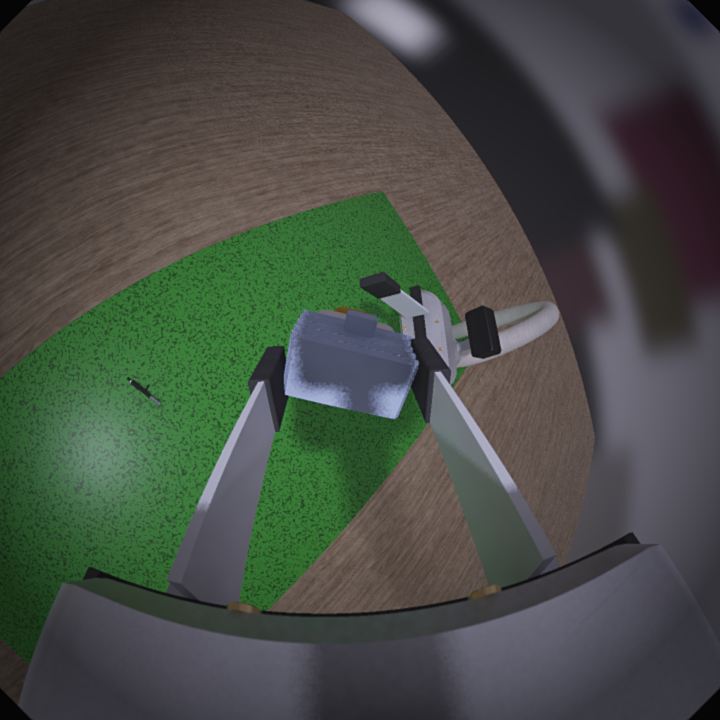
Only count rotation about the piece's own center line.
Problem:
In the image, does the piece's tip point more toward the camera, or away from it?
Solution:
Away
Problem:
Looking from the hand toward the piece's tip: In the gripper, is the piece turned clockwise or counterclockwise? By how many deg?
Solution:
Clockwise, 16°
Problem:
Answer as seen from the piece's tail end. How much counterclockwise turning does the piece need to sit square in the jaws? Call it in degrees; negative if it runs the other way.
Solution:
+16
